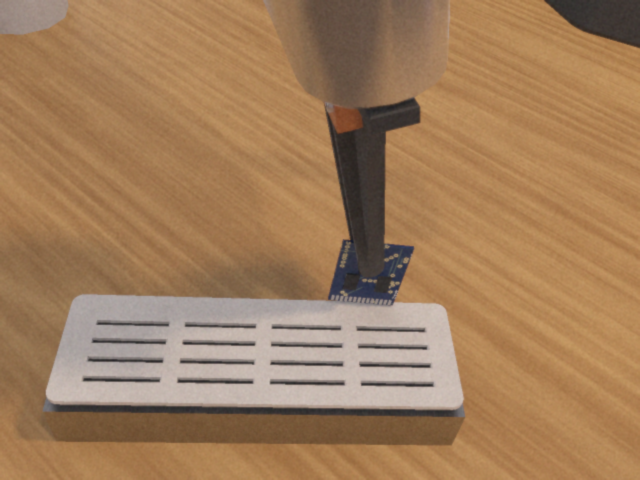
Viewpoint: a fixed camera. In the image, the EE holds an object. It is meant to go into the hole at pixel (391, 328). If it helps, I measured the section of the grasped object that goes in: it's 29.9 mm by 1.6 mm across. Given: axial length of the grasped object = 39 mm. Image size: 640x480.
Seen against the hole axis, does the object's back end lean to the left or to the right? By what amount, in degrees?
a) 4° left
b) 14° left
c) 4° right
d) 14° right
c
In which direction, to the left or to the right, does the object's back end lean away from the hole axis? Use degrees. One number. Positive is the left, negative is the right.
-4
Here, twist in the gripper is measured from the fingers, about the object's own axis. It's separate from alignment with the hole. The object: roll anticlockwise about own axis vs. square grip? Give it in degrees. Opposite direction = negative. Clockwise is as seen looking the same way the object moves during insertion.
-13
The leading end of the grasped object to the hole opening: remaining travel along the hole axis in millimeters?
2 mm
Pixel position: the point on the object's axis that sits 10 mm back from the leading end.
(364, 288)
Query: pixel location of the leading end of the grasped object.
(360, 301)
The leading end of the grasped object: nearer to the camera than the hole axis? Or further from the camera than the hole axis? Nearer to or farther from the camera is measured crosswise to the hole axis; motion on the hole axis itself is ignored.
Further
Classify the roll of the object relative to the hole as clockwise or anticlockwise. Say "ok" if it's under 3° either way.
ok
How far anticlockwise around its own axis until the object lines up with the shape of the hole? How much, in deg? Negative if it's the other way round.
+1
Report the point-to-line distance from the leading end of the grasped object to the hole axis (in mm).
18
